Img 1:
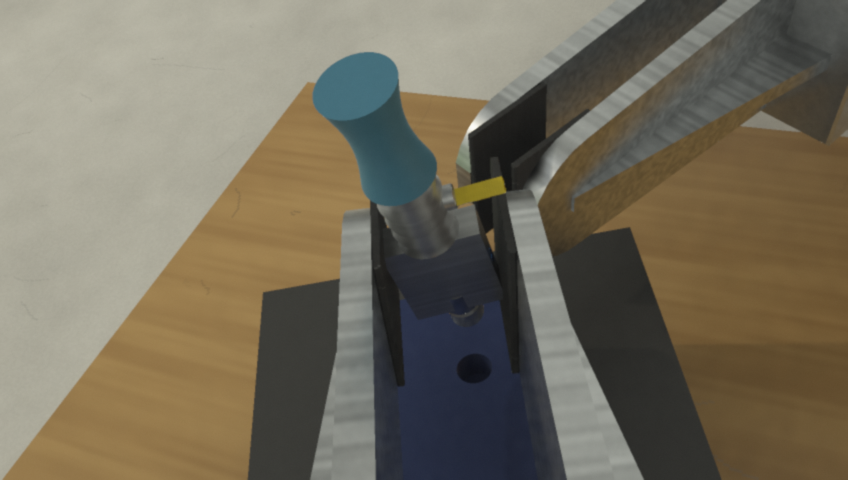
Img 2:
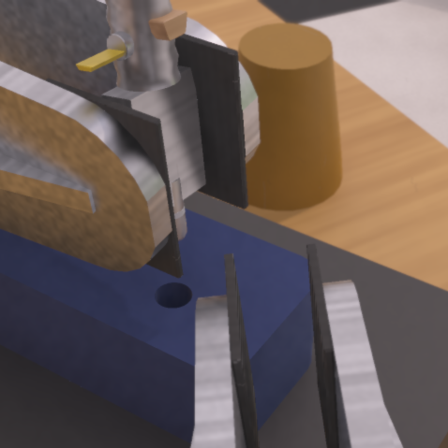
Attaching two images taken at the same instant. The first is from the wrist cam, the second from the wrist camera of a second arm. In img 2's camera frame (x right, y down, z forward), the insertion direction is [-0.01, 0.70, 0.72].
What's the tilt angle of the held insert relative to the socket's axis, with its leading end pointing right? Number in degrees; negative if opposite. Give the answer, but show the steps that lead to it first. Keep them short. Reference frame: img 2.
Leading end at [169, 236]
20 mm back along its center line: [148, 77]
If it were straight, that would be at [158, 91]
The difference has a component of 9.5 px left
At about 9.21 px/mm, that's 9.5 / 9.21 = 1.0 mm
Its top leans asin(1.0 / 20) = 3° that way, so its leading end points right
Final answer: 3
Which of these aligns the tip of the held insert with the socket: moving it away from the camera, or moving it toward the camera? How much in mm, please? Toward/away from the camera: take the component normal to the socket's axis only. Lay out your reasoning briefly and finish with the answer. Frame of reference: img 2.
Img 2: leading end at [169, 236], socket at [173, 295]
Img 1: leading end at [468, 313], socket at [474, 368]
Let g be the gap along the axis, d the offset away from img 2's camera, and s the offset to the right in img 2
s ≈ 0.1 mm
In img 2 it looks 7.3 mm out along the axis: 0.73 g + 0.68 d = 7.3
In img 1 it looks 7.0 mm out along the axis: 0.58 g - 0.47 d + 0.67 s = 7.0
Solving: g = 11.0 mm, d = -1.1 mm
Final answer: away, 1.1 mm
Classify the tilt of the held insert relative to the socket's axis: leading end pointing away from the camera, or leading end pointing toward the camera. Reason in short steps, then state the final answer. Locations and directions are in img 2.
If it were straight, the held insert would be seen about 51° from end-on
It's seen about 62° from end-on
Its top leans 62 - 51 = 11° away from the camera, so its leading end points toward the camera
Final answer: toward
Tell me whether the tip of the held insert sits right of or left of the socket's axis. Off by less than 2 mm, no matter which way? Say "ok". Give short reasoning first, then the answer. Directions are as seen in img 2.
Leading end at [169, 236], socket at [173, 295]
Gap along the axis ≈ 11.0 mm
Pushed straight in, it lands at [174, 300]
Its miss has a component of 1.0 px right
Scale that way ≈ 7.62 px/mm
Offset = 1.0 / 7.62 = 0.1 mm
Final answer: ok
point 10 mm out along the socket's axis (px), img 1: [464, 324]
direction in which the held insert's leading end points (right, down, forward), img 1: [0.28, 0.54, 0.80]
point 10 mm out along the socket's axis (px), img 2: [168, 236]
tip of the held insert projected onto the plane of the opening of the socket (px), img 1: [479, 362]
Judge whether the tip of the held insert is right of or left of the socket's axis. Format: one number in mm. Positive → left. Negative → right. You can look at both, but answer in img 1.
-0.8
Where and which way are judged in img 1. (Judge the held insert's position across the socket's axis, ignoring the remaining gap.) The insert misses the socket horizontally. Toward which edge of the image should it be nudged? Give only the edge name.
left
